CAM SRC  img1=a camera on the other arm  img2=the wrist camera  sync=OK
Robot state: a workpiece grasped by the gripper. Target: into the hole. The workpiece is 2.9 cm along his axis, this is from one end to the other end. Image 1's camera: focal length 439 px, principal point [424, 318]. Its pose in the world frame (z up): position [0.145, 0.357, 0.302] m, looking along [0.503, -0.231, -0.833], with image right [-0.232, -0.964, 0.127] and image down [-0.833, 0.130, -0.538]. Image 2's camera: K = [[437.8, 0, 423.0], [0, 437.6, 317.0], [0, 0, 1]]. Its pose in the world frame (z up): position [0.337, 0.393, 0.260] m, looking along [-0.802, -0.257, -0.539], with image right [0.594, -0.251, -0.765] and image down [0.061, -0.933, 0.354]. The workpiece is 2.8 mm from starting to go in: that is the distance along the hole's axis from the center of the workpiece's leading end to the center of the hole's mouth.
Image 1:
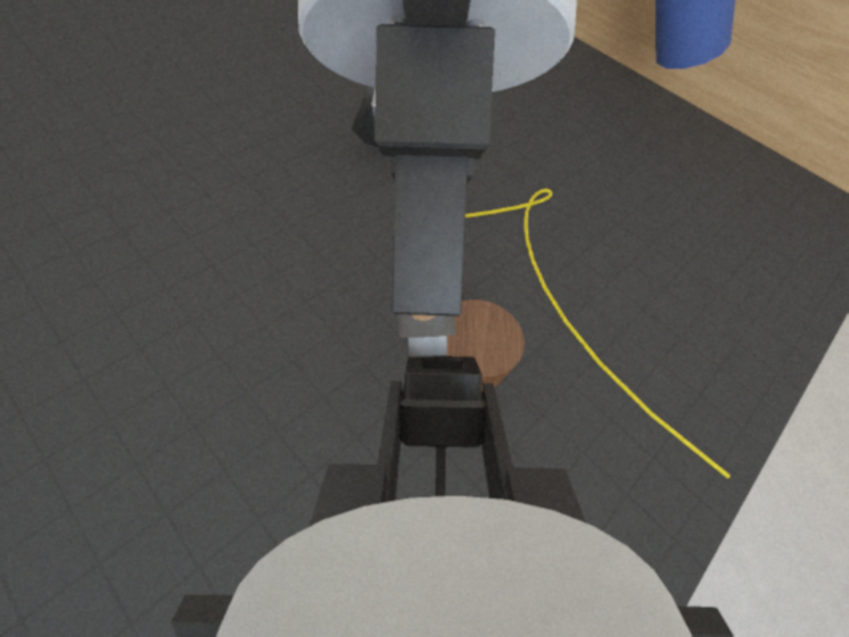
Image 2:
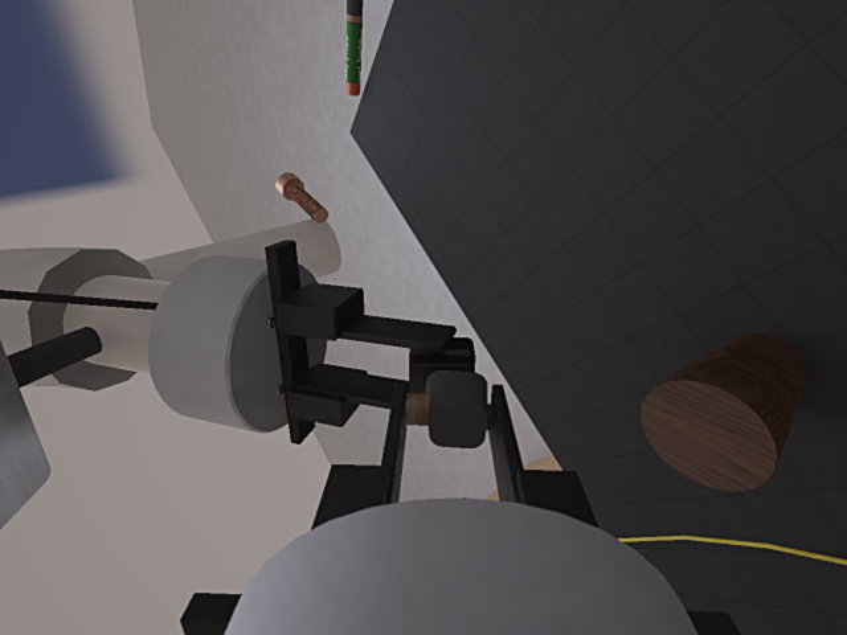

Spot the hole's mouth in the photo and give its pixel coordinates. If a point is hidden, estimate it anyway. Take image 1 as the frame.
[442, 363]
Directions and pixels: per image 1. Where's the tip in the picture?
[429, 352]
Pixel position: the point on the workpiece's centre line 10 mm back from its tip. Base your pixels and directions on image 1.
[427, 323]
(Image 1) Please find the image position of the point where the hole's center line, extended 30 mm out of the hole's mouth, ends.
[444, 274]
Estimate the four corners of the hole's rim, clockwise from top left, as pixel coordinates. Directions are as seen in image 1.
[422, 358], [461, 359], [464, 369], [422, 368]
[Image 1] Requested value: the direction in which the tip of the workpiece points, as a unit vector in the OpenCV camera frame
[0.06, 0.99, 0.16]
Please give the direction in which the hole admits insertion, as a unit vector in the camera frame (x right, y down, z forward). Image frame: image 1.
[-0.02, 0.99, 0.15]
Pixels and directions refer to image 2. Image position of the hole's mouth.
[441, 392]
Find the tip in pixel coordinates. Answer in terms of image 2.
[455, 385]
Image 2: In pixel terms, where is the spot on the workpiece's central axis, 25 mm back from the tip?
[457, 420]
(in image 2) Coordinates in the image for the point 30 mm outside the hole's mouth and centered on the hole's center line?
[442, 440]
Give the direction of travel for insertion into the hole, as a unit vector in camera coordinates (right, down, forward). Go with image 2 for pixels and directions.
[0.03, -0.38, 0.92]
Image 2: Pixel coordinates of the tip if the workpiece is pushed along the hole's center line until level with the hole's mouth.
[455, 382]
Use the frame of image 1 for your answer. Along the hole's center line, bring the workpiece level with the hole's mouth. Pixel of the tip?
[428, 359]
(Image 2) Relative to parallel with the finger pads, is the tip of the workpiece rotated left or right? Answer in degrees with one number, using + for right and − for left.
1
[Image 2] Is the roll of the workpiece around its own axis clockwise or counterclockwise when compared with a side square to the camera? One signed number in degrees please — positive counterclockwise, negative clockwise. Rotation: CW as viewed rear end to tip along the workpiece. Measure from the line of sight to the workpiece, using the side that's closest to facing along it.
-7
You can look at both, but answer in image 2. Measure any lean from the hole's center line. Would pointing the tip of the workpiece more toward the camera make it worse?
No
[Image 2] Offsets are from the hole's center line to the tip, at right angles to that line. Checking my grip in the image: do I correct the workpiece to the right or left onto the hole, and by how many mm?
Left, 5.4 mm
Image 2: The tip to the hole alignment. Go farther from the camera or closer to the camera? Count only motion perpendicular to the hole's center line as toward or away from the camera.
farther
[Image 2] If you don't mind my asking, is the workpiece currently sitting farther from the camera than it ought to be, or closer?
closer
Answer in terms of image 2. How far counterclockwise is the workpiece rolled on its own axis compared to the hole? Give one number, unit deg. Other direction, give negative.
-2
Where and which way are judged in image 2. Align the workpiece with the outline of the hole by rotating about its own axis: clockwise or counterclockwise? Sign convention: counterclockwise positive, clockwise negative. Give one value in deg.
2
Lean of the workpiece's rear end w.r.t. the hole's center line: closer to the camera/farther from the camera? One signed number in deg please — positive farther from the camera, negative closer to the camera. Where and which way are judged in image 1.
-1
